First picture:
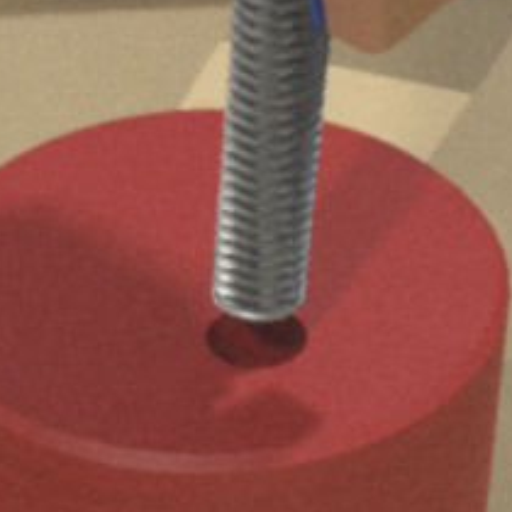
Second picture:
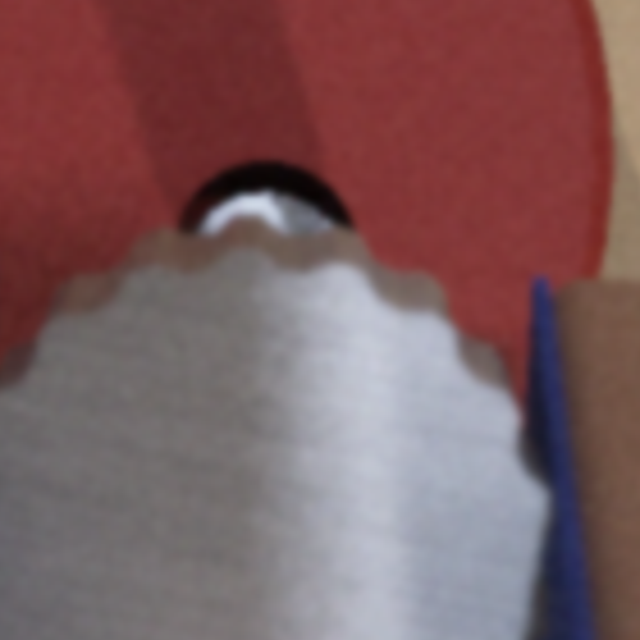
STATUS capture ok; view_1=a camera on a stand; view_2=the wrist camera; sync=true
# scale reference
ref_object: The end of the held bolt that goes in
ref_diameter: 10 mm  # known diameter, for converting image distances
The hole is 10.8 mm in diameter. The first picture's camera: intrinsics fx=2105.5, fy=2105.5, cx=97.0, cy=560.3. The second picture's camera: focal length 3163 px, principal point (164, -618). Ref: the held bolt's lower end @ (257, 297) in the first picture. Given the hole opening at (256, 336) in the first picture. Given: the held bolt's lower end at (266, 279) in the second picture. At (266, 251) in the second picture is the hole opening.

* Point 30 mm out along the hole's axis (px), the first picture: (258, 91)
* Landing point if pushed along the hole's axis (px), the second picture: (267, 252)
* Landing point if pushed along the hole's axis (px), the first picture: (256, 337)

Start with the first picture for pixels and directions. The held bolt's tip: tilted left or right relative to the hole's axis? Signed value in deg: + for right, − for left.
-4

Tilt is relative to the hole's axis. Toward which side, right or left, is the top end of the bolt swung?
right
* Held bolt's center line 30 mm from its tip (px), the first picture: (280, 32)
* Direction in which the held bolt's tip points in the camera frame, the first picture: [-0.03, 0.77, 0.64]

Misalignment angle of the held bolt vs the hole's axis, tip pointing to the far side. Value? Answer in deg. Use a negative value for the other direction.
-4
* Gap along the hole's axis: 0.005 m
